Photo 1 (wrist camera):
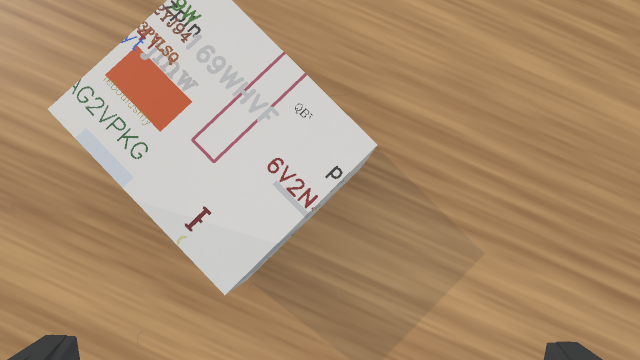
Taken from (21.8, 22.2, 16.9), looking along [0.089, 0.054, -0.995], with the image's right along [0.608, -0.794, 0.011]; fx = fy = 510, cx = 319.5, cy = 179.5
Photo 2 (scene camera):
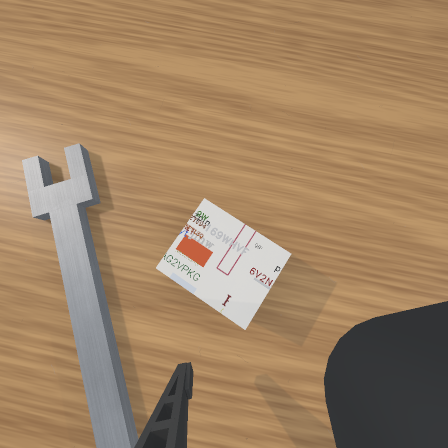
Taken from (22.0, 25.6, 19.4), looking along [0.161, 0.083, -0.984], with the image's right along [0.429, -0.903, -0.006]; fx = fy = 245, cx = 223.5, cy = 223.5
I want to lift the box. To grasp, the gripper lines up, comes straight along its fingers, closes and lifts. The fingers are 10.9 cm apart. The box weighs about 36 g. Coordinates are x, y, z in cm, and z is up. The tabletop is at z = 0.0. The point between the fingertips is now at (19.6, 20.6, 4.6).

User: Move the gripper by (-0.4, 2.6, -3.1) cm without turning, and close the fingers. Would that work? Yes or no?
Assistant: No
